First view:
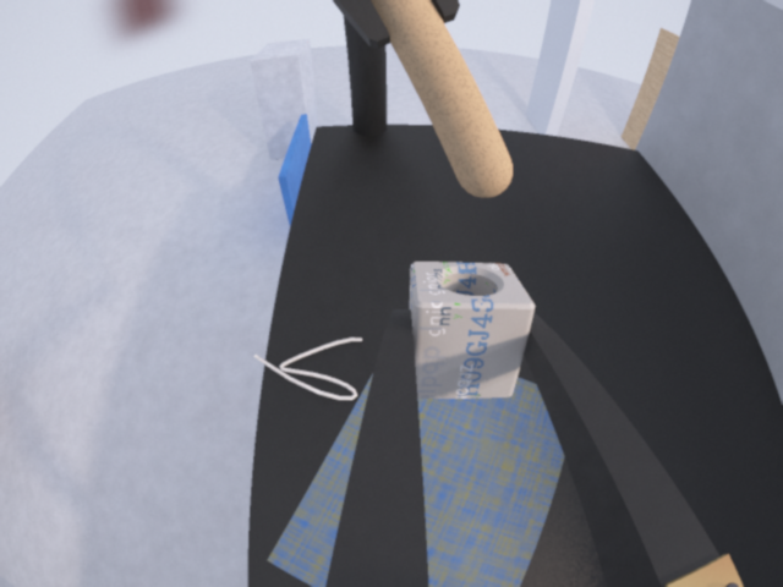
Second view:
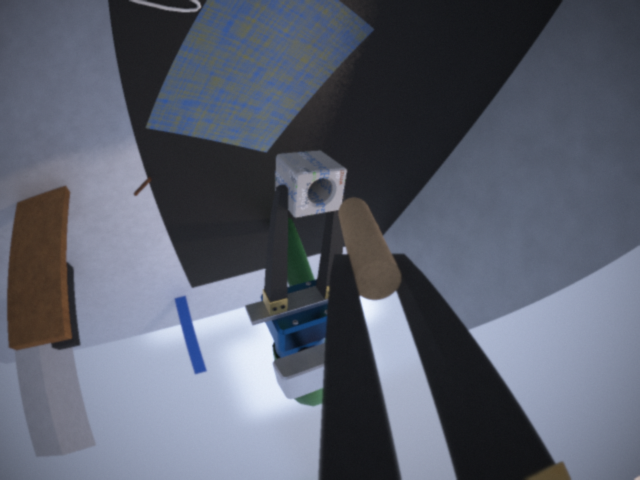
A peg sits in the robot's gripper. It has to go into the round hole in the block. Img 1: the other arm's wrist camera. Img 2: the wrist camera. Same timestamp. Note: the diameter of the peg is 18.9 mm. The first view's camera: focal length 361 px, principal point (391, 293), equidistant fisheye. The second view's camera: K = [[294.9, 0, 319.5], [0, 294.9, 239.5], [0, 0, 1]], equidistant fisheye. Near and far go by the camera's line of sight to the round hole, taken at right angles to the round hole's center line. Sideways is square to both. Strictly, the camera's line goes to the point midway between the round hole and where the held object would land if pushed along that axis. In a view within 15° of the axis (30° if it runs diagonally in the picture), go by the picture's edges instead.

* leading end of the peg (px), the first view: (495, 195)
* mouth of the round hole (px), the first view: (470, 279)
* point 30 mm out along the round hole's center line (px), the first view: (478, 195)
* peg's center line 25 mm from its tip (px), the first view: (464, 125)
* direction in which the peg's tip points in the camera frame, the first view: [0.42, 0.87, 0.27]
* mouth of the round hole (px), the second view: (321, 192)
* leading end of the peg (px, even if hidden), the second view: (351, 207)
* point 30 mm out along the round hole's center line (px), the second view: (343, 213)
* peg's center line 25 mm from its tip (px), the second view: (357, 223)
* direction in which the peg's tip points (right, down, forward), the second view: [-0.03, -0.45, 0.89]
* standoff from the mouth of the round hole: 29.8 mm
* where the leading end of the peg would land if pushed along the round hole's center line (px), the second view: (329, 187)
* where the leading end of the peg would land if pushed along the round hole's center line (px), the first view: (485, 276)
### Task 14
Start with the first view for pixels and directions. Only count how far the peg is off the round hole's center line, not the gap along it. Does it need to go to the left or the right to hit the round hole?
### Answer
left
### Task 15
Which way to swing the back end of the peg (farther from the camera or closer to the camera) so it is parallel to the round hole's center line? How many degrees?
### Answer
3° closer
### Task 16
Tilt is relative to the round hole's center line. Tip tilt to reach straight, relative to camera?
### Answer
3° away from the camera.
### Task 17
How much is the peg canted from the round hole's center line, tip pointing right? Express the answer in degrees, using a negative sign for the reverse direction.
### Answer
28
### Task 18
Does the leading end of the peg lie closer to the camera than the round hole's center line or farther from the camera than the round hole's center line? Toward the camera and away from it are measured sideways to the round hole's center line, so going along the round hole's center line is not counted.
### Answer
farther
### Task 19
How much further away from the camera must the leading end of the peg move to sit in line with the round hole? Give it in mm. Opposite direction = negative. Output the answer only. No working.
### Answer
-4.3
